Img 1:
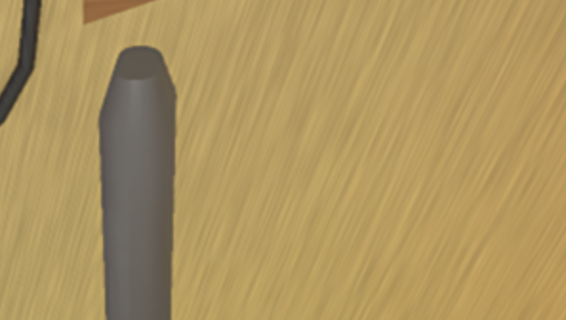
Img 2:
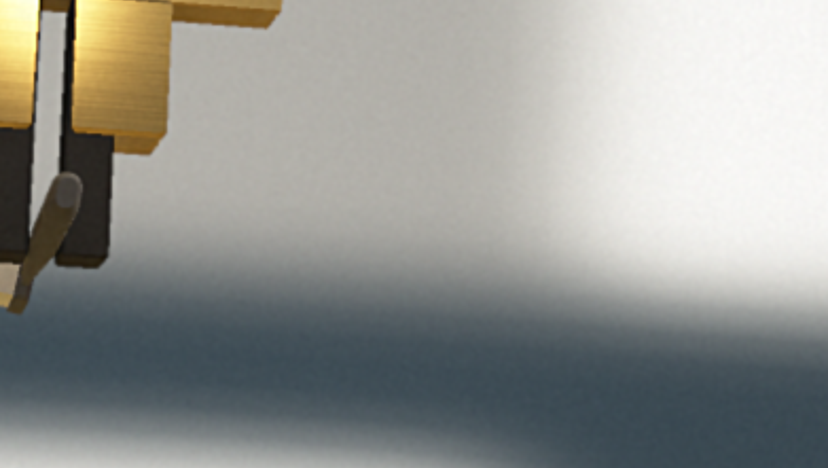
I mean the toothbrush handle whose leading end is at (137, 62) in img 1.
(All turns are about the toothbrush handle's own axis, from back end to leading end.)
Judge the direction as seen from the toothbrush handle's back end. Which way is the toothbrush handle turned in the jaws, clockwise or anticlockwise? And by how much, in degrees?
10° anticlockwise
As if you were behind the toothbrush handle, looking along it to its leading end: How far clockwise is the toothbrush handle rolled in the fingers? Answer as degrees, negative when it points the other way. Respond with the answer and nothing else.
-10
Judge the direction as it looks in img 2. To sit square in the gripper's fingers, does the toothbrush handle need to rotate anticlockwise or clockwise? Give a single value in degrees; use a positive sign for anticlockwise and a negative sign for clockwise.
10
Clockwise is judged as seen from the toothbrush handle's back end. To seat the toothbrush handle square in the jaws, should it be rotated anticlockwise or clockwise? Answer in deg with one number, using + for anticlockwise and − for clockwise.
-10
